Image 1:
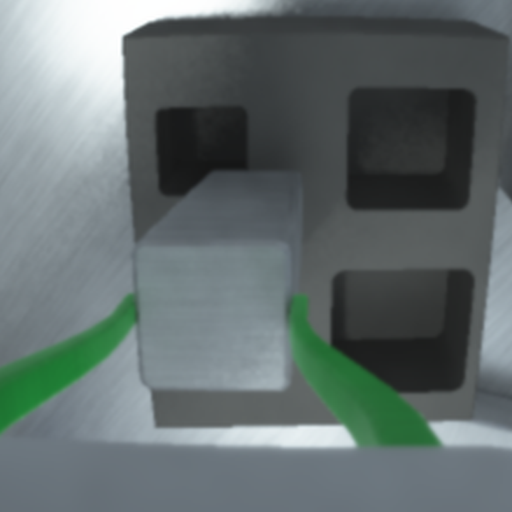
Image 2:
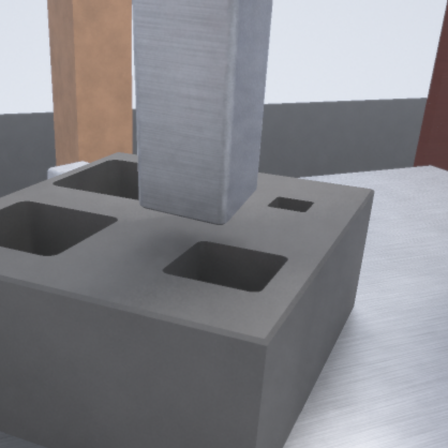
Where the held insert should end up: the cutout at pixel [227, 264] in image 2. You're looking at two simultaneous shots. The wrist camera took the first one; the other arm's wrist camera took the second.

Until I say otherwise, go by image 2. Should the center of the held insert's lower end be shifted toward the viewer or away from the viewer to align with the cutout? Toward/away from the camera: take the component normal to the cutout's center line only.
toward
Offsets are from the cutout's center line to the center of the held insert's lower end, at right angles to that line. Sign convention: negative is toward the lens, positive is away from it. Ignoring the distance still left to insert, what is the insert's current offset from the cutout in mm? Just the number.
26
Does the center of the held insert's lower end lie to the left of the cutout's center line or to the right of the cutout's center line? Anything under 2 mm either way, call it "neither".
left
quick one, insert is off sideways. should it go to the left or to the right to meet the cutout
to the right
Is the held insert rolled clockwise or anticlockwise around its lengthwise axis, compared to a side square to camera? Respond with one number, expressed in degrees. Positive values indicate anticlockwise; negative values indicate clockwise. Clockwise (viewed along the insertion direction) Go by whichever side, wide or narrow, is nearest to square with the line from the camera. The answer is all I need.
-23.5
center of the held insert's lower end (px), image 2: (199, 198)
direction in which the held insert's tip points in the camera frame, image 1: [-0.04, -0.29, 0.96]
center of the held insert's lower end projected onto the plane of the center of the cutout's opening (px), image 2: (197, 235)
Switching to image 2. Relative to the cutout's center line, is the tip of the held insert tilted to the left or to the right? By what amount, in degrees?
right, 0.9°
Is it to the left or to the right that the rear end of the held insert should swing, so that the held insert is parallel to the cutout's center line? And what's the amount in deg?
right, 0.9°
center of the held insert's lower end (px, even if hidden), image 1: (255, 216)
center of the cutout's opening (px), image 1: (201, 151)
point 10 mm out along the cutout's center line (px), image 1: (199, 158)
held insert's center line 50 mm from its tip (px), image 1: (242, 246)
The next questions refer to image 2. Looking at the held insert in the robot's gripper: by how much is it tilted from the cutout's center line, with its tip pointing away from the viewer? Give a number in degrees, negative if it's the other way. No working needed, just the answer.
9.4
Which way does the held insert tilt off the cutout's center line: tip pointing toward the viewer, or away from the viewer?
away
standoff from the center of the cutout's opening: 14 mm
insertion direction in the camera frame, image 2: [-0.03, 0.88, 0.47]
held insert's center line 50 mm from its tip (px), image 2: (203, 52)
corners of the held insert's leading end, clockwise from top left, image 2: (140, 207), (178, 174), (254, 189), (222, 226)
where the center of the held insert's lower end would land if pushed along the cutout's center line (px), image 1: (256, 203)
